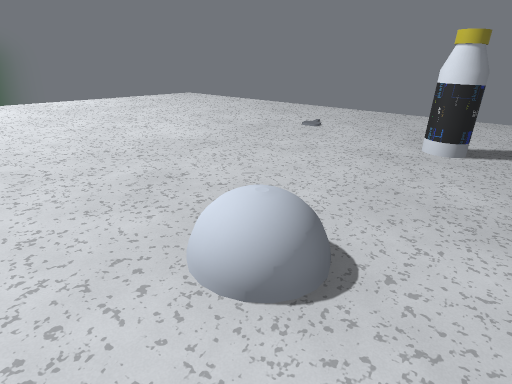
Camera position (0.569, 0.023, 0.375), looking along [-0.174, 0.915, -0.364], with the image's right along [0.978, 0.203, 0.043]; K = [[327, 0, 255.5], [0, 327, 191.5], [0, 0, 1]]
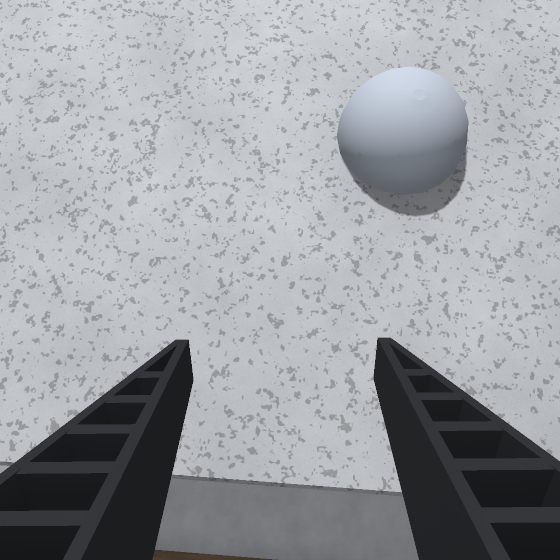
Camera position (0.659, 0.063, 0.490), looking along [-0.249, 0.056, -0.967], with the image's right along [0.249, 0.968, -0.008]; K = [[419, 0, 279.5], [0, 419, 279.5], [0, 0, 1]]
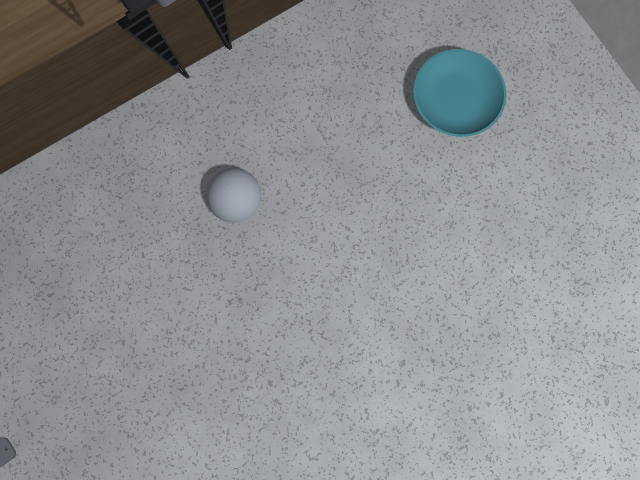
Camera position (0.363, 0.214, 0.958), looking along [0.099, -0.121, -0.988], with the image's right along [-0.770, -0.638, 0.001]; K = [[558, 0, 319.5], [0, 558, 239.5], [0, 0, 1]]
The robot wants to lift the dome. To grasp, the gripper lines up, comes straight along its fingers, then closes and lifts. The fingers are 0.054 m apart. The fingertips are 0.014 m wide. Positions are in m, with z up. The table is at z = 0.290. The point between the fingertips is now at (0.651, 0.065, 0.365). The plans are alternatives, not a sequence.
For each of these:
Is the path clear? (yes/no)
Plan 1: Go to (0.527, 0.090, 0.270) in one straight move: no
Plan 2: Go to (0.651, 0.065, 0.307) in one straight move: yes
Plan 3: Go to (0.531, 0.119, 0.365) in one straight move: yes
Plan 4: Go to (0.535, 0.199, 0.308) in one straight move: no
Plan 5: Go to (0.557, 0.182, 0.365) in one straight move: yes
